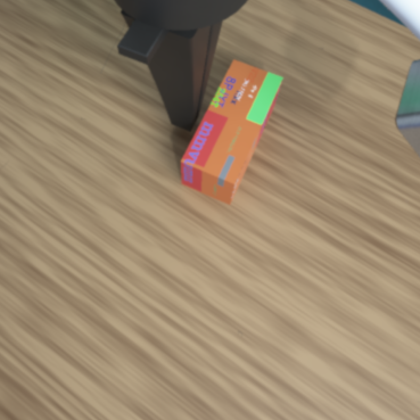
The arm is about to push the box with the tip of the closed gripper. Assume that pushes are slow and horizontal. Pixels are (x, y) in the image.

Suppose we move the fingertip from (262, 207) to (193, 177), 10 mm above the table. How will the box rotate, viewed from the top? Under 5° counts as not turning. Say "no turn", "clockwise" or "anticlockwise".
clockwise
